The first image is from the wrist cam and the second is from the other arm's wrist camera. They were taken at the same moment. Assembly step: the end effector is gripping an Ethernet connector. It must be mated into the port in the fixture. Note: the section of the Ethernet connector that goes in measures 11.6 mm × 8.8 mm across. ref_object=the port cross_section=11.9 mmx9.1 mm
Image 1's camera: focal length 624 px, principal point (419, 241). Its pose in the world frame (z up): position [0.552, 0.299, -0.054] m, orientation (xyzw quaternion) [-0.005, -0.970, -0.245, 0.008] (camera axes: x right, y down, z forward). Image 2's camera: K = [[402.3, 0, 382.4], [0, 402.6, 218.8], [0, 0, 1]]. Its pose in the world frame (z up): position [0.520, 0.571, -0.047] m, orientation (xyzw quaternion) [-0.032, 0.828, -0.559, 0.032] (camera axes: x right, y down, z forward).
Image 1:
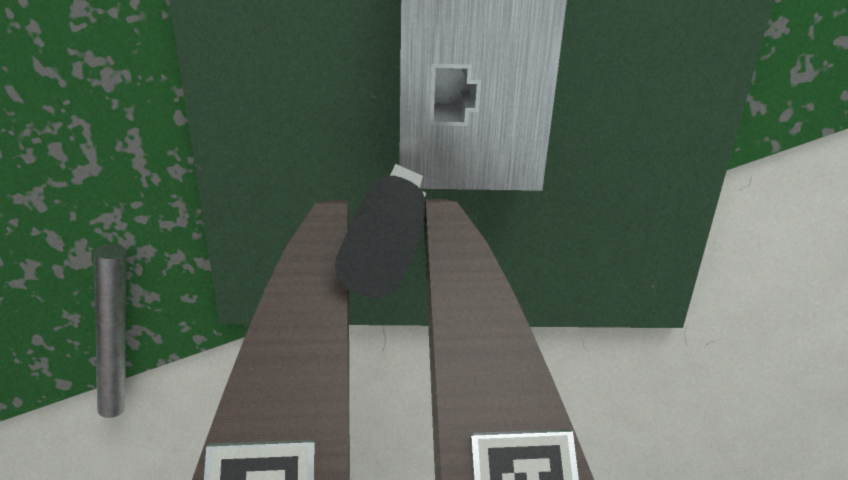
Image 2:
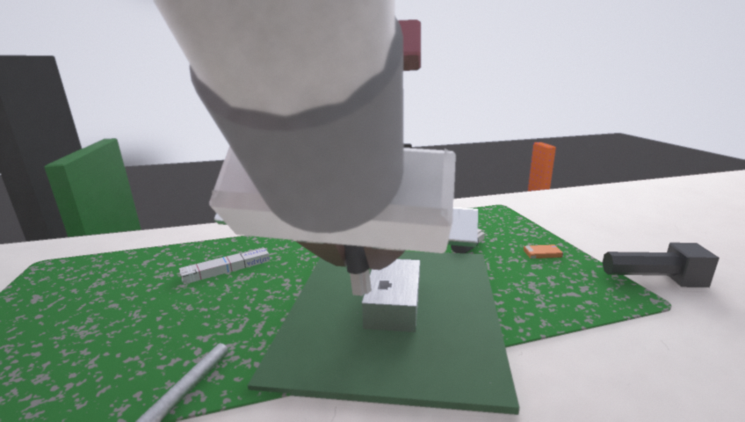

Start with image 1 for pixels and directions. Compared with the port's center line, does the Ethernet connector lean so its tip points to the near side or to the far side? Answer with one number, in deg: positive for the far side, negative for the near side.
7.5
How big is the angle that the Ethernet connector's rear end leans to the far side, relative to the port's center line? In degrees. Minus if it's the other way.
-7.5
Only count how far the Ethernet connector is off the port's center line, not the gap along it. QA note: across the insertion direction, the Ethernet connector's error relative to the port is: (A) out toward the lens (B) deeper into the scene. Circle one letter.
B
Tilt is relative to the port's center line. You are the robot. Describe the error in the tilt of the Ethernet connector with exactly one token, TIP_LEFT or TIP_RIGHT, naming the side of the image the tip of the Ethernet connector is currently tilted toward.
TIP_RIGHT
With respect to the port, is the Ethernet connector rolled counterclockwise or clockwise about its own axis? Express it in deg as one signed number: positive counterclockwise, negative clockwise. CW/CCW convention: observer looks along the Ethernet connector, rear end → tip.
-21.7
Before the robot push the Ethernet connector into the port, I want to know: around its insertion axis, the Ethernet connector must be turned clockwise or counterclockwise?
Counterclockwise
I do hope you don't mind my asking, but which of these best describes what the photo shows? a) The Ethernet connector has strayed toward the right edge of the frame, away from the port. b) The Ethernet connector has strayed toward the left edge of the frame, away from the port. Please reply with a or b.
b
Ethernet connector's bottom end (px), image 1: (399, 192)
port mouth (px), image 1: (450, 95)
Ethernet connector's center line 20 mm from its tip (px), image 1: (388, 221)
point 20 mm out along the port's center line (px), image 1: (456, 123)
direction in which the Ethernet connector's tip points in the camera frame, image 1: [0.08, -0.36, 0.93]
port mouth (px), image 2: (383, 285)
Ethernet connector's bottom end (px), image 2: (362, 291)
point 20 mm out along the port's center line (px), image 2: (383, 258)
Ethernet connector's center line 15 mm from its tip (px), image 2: (359, 269)
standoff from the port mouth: 6.9 mm
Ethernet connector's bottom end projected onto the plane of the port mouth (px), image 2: (362, 301)
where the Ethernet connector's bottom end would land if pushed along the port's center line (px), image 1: (399, 180)
